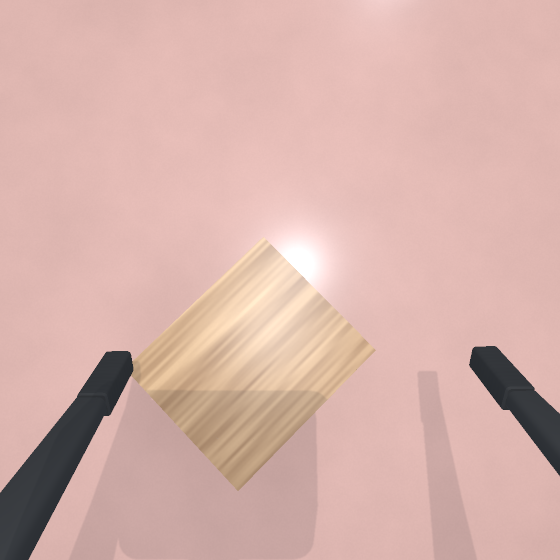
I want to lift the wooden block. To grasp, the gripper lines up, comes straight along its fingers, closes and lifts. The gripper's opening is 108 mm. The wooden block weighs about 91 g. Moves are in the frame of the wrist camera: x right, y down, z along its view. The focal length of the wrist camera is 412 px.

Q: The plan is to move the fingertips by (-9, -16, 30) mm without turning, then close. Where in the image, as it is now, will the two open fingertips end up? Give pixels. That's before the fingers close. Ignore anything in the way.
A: (138, 304) and (412, 301)

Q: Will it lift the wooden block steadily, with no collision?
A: No
